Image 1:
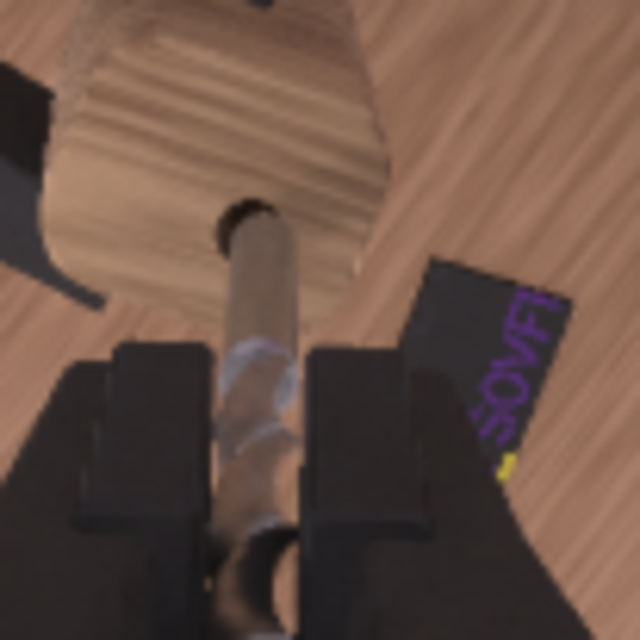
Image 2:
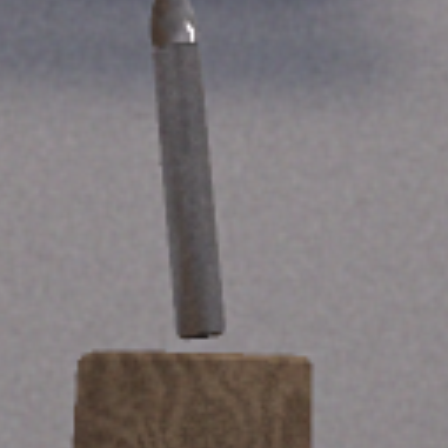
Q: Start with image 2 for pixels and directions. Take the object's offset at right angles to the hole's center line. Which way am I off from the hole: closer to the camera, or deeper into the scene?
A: Deeper into the scene.

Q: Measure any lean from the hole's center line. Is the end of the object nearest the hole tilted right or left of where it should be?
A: right

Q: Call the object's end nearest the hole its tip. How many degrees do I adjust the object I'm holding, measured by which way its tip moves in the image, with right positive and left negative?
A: -7°

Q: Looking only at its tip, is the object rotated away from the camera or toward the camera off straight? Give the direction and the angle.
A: Away from the camera, 8°
